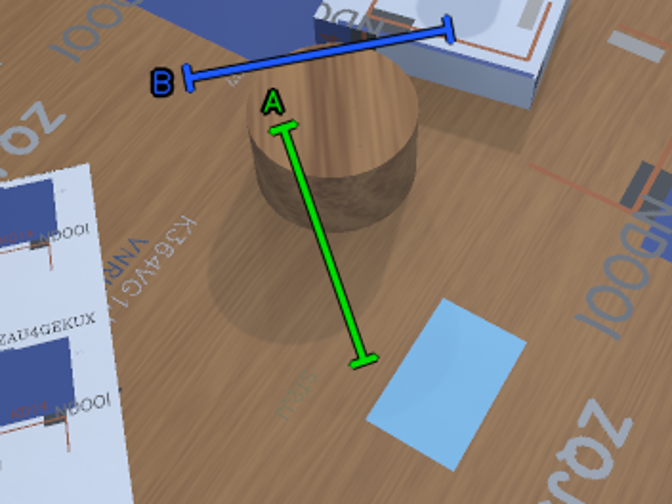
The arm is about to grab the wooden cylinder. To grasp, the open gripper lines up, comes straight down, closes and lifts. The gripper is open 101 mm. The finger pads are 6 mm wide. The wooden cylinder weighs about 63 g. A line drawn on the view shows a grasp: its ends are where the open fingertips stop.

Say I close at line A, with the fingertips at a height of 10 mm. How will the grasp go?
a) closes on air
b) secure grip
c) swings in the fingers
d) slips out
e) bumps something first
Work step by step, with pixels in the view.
Open fingertips: (283, 127) and (363, 361)
Way in: a finger hits the wooden cylinder at (270, 87).
Answer: e
